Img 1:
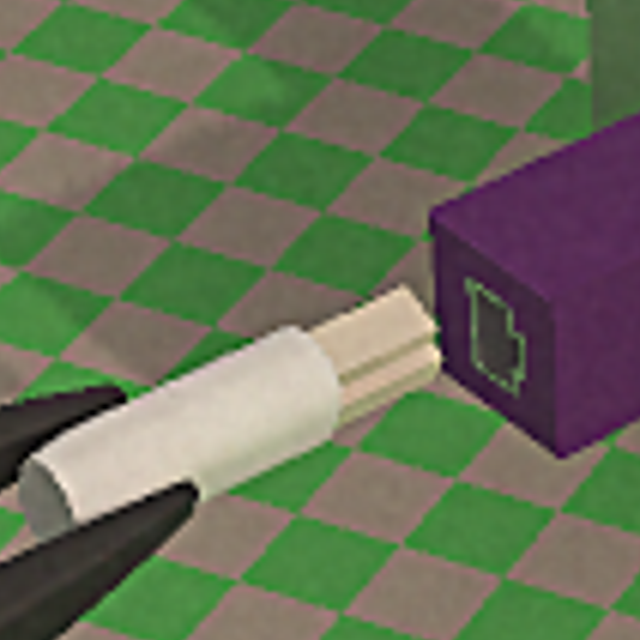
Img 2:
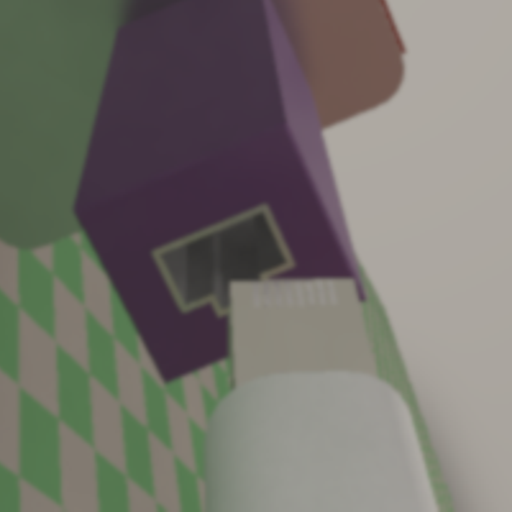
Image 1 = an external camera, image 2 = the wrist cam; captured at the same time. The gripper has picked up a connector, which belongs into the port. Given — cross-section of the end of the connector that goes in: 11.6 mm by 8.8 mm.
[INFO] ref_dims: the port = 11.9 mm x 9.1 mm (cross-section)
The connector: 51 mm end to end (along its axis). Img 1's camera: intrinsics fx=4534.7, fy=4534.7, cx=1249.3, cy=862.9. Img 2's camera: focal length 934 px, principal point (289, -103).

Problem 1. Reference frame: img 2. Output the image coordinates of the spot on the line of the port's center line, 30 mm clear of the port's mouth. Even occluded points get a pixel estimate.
(232, 494)
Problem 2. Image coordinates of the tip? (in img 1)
(413, 333)
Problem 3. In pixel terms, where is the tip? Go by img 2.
(290, 309)
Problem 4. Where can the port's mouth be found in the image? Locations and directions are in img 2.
(224, 258)
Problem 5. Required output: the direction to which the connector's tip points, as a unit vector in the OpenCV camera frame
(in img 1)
[0.71, -0.45, 0.55]
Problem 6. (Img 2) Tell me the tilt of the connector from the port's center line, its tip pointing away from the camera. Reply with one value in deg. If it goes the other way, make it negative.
0
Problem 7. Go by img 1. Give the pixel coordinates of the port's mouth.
(492, 336)
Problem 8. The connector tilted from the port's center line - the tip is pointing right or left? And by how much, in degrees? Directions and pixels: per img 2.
0°
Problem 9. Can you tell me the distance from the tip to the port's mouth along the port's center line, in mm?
11.8
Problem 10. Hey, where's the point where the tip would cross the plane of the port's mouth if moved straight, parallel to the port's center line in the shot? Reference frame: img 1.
(491, 295)
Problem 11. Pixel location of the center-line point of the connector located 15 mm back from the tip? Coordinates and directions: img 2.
(308, 432)
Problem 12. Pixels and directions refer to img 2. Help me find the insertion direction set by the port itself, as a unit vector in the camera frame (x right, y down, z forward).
[-0.09, -0.22, 0.97]
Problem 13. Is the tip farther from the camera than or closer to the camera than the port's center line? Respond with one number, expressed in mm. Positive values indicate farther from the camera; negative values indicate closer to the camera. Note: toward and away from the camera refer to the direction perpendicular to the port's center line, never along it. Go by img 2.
-1.7
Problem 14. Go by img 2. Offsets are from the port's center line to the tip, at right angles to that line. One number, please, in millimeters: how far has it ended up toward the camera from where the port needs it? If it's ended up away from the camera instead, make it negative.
+1.7 mm
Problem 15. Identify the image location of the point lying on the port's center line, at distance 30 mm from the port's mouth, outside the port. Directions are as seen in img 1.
(290, 436)
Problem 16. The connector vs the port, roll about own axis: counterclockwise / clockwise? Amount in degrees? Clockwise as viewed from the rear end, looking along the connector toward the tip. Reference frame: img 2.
24° clockwise
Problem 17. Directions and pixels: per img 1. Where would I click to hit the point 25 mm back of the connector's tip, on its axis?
(239, 416)
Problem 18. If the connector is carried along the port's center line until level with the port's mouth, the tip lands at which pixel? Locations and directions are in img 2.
(280, 237)
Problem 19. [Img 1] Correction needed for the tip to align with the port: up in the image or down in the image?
down
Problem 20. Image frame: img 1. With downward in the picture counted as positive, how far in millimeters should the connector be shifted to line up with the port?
+4.5 mm
